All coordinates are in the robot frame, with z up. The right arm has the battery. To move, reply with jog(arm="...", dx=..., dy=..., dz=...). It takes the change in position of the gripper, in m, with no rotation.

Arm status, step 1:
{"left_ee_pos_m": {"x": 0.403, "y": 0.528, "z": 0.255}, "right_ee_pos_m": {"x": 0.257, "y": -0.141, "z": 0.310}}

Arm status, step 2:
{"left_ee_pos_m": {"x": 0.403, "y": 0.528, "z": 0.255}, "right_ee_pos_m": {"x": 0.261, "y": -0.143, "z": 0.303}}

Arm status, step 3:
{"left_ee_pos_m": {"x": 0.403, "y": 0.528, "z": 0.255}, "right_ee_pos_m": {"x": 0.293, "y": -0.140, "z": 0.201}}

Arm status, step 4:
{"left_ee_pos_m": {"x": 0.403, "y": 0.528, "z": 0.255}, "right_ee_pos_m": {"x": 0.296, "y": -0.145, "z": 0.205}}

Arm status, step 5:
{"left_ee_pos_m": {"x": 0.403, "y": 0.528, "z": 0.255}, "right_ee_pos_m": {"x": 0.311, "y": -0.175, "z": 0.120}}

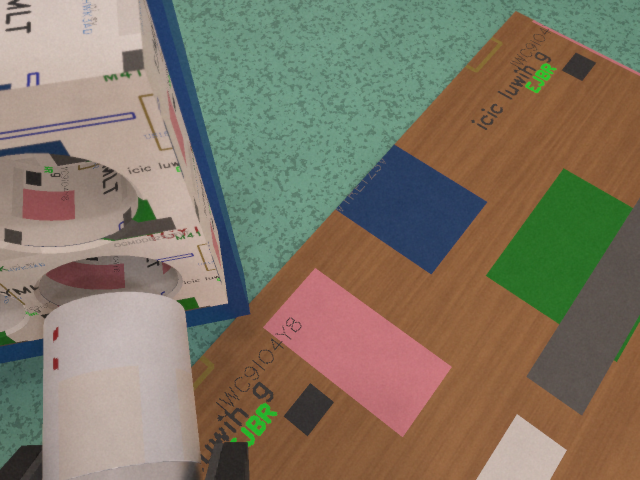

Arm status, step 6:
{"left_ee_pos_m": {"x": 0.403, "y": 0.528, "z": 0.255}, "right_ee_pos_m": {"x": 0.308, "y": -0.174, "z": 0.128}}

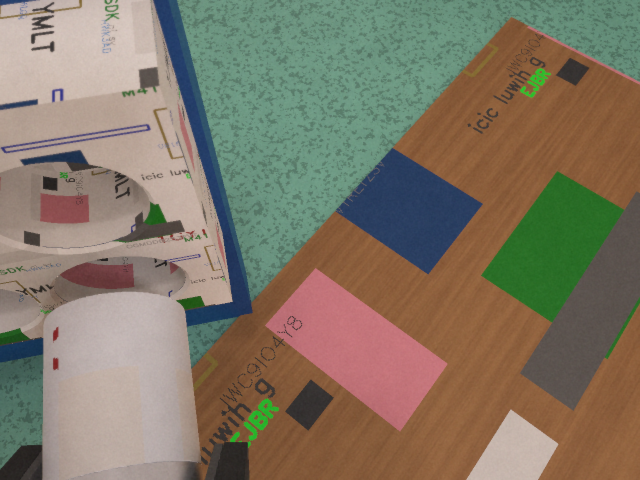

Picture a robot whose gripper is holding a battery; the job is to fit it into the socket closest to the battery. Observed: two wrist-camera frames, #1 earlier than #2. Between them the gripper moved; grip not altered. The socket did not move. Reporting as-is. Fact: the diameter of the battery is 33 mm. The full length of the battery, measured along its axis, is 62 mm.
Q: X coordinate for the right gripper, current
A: 0.308
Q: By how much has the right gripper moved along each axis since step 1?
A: {"x": 0.051, "y": -0.033, "z": -0.182}
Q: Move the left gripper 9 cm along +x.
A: jog(arm="left", dx=0.090, dy=0.000, dz=0.000)
